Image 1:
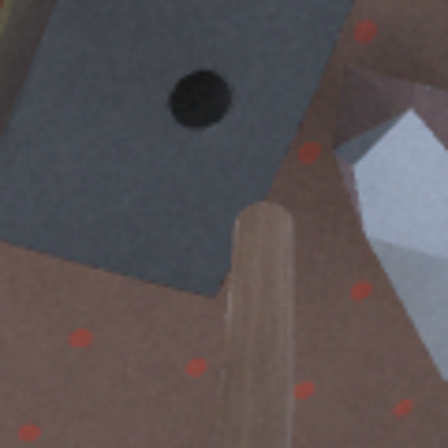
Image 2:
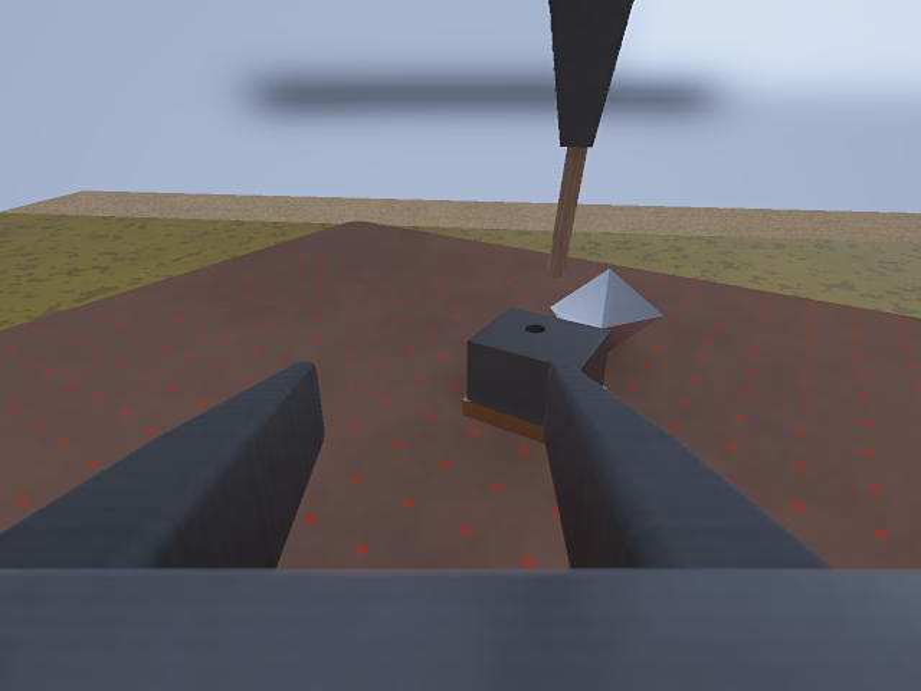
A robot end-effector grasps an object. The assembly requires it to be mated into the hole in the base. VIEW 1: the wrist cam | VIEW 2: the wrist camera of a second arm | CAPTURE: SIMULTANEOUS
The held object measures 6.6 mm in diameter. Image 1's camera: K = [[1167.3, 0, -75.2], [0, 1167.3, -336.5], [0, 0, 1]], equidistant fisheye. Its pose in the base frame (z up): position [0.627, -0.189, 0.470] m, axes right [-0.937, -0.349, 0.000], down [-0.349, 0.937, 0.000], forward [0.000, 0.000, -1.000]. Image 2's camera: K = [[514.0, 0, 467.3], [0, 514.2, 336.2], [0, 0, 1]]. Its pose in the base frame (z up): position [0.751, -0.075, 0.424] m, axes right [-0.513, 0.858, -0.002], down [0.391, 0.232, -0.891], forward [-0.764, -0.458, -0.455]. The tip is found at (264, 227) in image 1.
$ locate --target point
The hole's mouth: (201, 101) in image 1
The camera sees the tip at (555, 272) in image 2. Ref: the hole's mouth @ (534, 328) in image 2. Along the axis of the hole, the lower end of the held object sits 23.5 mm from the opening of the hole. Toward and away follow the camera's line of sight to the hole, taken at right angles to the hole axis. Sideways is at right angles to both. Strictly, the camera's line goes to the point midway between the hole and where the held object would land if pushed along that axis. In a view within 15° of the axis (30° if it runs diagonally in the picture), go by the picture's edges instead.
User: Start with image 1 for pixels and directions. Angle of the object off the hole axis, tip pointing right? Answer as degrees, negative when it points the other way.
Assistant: 16
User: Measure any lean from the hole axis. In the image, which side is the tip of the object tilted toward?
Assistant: Right
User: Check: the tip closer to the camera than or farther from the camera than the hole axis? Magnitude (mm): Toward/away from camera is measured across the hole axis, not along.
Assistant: 6.7 mm farther
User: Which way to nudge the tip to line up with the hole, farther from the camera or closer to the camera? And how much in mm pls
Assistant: 6.7 mm closer
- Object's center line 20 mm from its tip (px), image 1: (259, 331)
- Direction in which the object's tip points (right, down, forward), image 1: [0.28, -0.08, 0.96]
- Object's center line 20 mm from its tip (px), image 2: (563, 228)
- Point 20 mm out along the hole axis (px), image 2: (537, 282)
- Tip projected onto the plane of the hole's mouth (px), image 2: (551, 326)
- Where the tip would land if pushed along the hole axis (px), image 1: (215, 146)
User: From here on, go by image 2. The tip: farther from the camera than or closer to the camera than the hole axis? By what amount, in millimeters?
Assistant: 2.1 mm farther
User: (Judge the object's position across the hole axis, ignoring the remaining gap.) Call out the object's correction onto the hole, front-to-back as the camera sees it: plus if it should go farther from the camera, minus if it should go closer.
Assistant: -2.1 mm
